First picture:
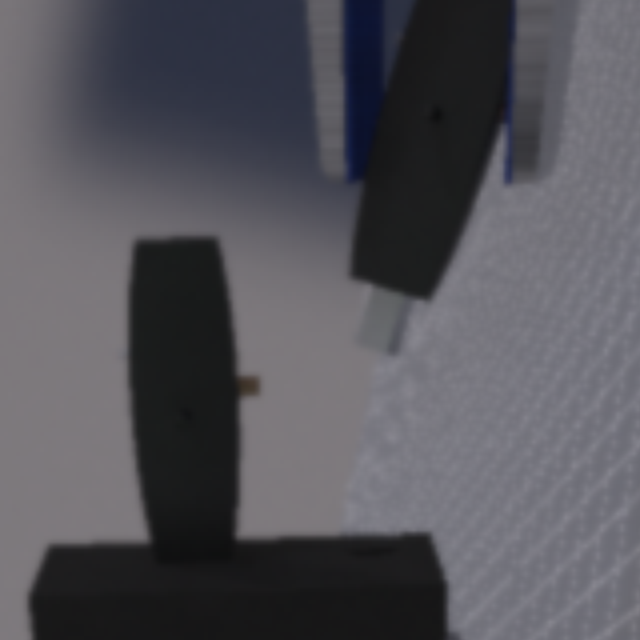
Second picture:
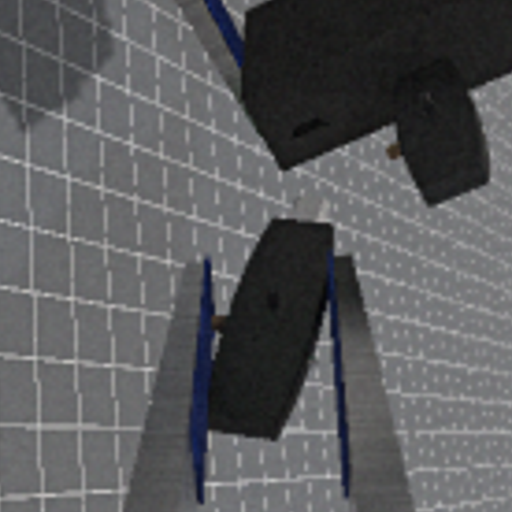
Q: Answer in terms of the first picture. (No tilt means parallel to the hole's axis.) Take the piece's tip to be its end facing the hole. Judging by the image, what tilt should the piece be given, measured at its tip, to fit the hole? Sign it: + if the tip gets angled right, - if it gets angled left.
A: 17°
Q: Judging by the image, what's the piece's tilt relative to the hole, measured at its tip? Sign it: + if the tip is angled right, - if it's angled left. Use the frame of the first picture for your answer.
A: -17°
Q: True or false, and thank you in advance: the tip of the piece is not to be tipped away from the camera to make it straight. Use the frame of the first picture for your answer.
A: False
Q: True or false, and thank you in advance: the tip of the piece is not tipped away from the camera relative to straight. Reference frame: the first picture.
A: True
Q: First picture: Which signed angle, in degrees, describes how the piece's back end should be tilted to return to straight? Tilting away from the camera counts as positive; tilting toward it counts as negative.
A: -6°
